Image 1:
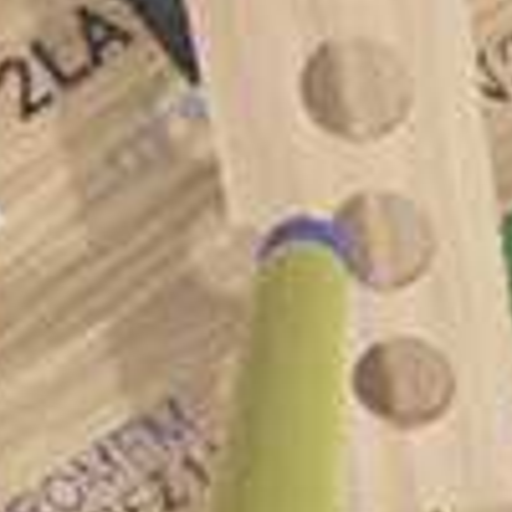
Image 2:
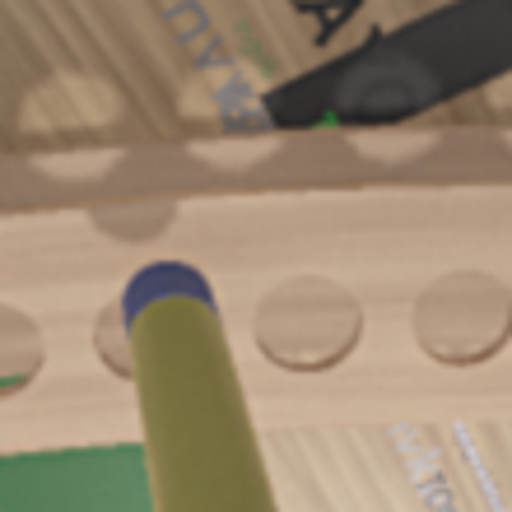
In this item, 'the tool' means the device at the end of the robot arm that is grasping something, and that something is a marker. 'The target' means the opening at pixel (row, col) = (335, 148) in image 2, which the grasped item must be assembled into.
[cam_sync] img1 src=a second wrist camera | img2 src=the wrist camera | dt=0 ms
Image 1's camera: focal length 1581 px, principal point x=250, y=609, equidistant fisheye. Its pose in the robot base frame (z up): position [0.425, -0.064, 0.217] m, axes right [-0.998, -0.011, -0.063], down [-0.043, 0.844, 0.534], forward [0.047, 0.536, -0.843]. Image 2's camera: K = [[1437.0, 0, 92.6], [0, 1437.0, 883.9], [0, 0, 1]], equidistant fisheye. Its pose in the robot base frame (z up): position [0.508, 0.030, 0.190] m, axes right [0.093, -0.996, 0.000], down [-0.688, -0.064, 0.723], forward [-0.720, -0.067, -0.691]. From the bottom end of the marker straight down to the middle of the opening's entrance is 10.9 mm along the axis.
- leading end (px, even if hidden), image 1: x=305, y=256
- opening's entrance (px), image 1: x=379, y=241
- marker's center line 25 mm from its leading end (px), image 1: x=297, y=312
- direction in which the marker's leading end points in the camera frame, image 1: [0.07, -0.49, 0.87]
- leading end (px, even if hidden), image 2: x=167, y=299
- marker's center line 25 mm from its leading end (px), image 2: x=185, y=376
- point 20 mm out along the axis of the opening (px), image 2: x=153, y=395
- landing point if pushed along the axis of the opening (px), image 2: x=163, y=270
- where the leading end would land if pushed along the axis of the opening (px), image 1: x=307, y=232
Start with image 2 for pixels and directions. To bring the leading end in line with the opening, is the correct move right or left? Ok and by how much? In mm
3 mm left
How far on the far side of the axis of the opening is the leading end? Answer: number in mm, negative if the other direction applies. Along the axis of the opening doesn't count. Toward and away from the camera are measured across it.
-10
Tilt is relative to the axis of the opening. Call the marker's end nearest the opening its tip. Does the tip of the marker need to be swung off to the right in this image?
Yes.
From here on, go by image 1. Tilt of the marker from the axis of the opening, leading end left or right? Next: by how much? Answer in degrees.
0.4° right
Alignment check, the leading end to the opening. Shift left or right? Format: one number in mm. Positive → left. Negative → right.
-11
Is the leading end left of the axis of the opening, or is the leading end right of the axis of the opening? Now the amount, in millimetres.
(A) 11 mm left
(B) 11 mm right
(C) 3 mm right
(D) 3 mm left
A
